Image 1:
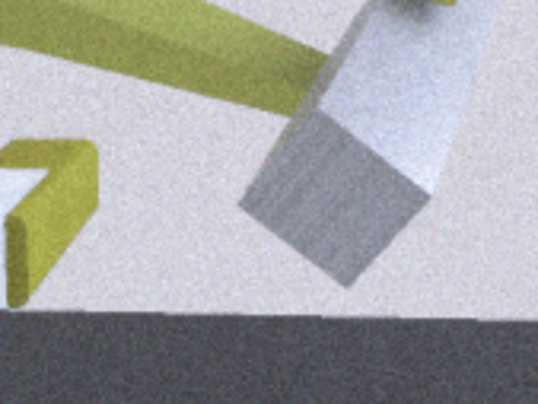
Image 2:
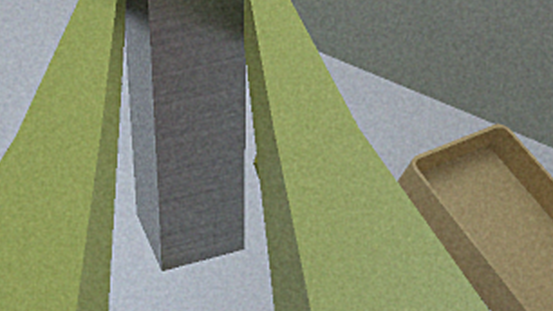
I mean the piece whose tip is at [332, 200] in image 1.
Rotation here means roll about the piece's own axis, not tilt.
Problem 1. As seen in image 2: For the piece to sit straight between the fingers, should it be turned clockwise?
Yes

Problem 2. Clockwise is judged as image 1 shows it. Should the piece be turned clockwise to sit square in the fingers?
No

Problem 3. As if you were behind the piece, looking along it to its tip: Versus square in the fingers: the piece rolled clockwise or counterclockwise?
Counterclockwise
